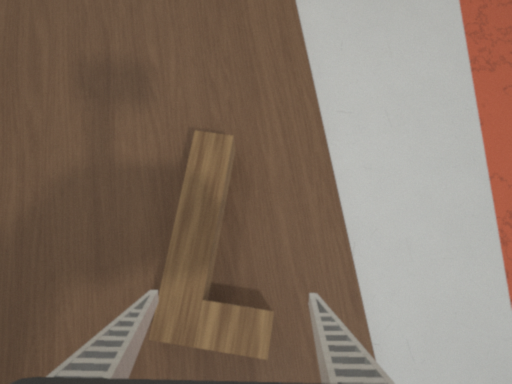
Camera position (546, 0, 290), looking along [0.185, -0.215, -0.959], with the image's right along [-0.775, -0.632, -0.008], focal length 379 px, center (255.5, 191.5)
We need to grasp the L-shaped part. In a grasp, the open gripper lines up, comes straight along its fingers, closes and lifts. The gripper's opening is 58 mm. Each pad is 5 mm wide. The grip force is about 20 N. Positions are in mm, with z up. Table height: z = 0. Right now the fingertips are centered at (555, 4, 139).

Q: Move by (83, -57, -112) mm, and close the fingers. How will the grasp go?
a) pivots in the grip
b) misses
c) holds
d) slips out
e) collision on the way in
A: c
